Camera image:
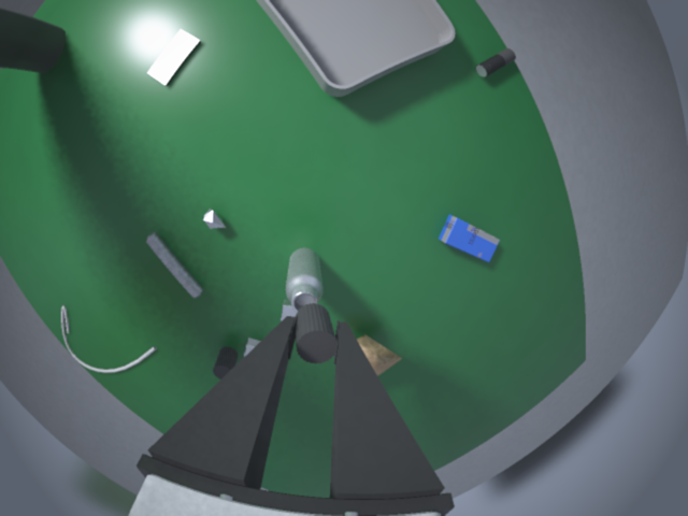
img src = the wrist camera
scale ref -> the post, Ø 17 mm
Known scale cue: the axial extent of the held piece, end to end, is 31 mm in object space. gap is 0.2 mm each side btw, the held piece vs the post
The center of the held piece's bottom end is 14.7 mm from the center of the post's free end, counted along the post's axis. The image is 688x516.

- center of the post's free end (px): (304, 303)
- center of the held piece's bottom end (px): (312, 318)
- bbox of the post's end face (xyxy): [291, 292, 317, 314]
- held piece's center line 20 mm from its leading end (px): (315, 336)
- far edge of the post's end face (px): (304, 314)
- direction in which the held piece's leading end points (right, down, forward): [-0.17, -0.29, 0.94]
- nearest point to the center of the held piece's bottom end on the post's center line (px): (304, 315)
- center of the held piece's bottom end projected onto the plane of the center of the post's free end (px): (311, 306)
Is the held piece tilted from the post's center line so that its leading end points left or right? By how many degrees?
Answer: left, 3°
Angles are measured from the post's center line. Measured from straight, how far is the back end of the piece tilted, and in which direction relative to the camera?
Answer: 4°, toward the camera
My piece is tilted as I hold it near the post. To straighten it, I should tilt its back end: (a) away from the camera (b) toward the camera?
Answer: a
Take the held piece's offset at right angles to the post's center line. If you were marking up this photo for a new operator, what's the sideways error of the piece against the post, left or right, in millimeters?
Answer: Right, 4.8 mm
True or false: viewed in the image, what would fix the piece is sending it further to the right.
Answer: False
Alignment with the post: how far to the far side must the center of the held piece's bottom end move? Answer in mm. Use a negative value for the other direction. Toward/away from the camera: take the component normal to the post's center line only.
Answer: -2.3
